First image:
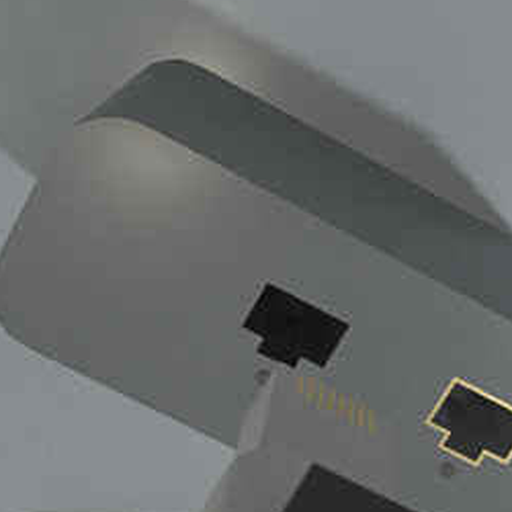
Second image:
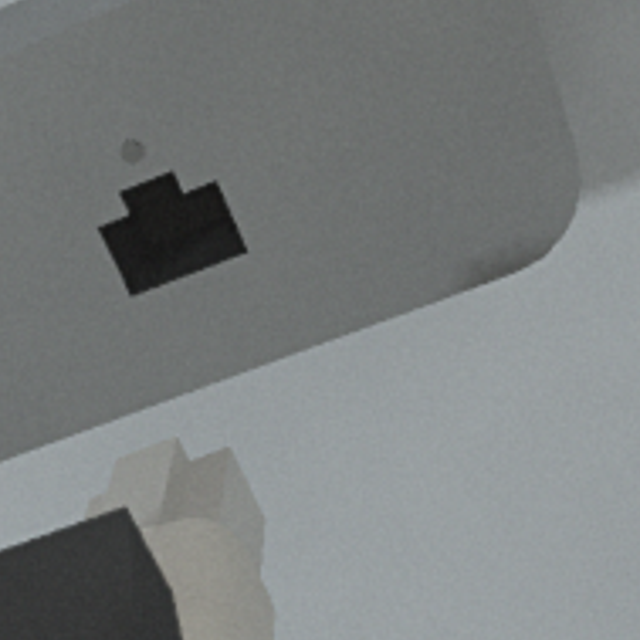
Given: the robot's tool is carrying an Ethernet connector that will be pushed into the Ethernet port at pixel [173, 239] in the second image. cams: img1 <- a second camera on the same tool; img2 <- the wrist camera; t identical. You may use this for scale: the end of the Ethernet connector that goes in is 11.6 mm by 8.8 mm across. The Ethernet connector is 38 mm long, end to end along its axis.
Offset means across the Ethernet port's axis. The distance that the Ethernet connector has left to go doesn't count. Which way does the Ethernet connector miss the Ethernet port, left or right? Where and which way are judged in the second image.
right
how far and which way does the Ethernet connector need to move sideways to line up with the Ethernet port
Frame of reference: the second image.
7 mm left
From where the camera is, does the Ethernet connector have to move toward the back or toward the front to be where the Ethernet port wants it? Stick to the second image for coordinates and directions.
front
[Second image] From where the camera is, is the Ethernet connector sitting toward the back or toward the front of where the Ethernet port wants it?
back
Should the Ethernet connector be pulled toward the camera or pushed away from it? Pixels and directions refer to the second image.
pulled
